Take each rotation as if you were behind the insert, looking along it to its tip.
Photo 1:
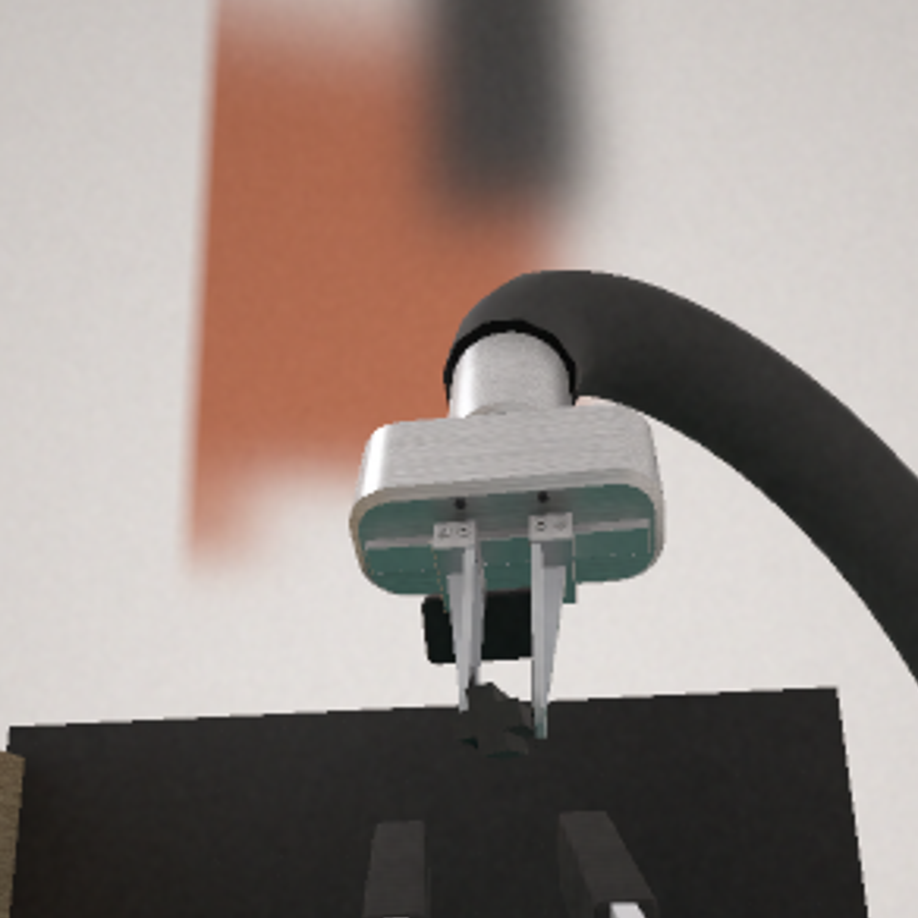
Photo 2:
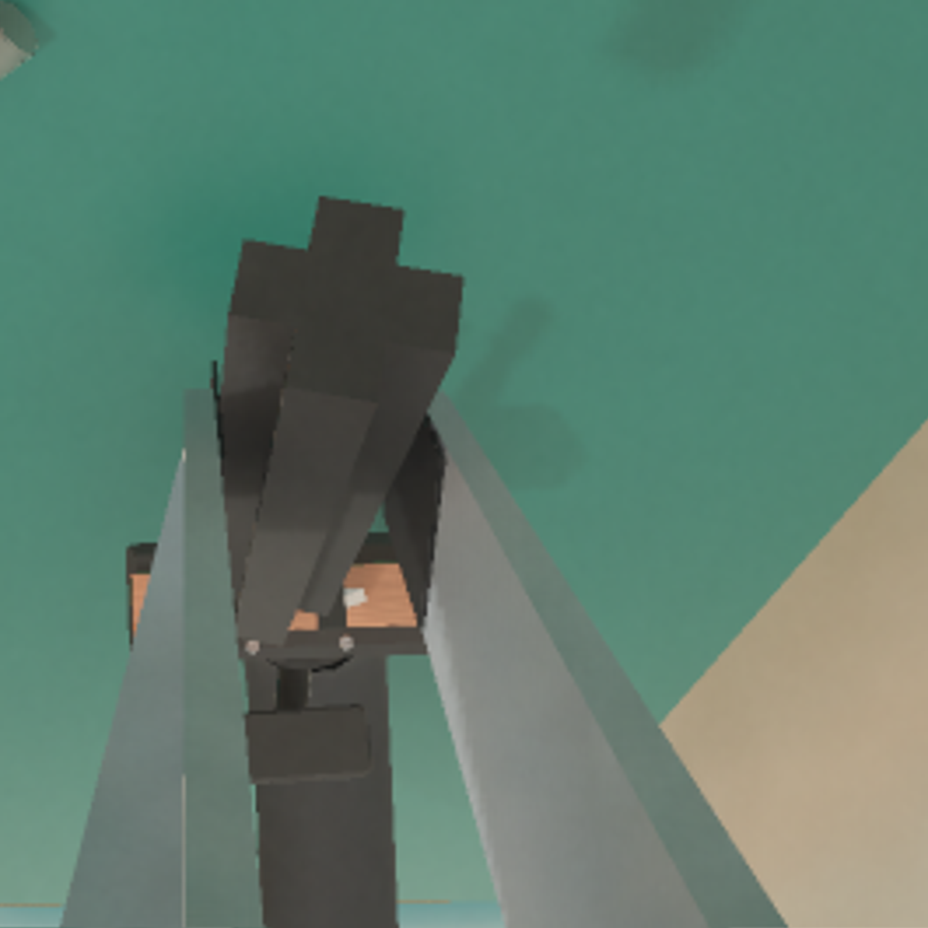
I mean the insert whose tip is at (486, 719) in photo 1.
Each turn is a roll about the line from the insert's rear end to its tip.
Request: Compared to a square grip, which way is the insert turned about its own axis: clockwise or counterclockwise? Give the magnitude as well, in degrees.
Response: Clockwise, 11.1°

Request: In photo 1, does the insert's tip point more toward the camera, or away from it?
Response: Toward
